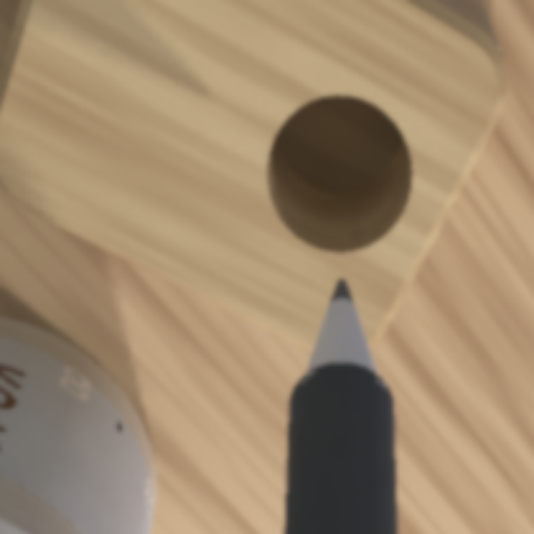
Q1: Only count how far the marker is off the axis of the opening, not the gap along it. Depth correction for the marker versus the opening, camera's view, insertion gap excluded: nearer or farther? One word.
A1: nearer
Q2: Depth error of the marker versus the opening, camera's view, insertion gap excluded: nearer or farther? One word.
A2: farther
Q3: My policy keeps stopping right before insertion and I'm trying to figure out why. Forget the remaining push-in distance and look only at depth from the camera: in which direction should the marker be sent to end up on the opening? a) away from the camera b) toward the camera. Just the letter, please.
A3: b
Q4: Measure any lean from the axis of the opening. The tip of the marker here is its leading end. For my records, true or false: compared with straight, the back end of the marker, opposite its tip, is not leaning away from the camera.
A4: False
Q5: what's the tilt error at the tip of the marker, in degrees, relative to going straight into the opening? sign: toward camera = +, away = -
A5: +12°
